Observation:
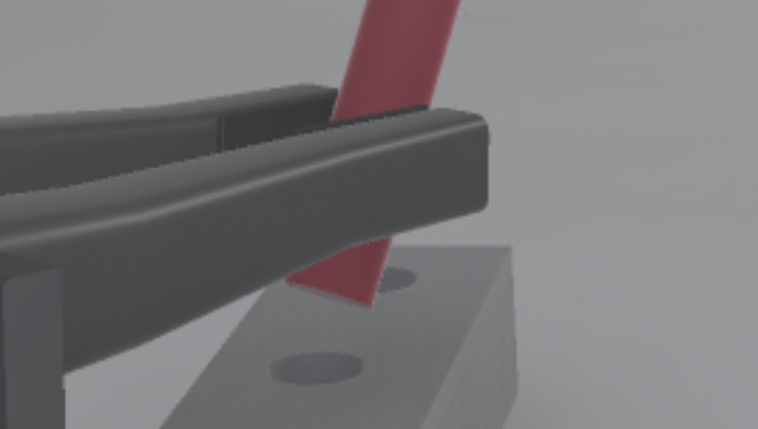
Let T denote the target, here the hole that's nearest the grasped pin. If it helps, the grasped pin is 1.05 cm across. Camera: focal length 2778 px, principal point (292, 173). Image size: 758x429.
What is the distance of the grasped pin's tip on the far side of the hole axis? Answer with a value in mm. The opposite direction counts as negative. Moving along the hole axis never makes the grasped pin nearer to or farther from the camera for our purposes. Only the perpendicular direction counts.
-1.4

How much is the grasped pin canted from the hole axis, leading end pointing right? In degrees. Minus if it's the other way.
-20

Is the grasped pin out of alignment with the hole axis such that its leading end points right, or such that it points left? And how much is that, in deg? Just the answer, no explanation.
left, 20°

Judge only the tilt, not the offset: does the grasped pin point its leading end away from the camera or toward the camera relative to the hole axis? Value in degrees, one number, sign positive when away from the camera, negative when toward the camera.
-21

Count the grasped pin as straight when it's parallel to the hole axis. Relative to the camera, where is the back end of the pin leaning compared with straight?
Away from the camera

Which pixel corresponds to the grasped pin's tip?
(327, 295)

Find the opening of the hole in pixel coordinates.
(316, 368)

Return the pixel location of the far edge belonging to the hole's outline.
(315, 352)

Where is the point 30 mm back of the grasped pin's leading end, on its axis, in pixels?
(401, 42)

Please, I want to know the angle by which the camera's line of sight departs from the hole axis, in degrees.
72°

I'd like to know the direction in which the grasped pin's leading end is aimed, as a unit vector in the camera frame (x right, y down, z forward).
[-0.28, 0.95, -0.11]

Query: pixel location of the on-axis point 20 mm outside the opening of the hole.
(305, 198)

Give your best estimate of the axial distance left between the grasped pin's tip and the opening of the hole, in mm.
9.0 mm

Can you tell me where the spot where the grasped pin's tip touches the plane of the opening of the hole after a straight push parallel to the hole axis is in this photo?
(332, 371)
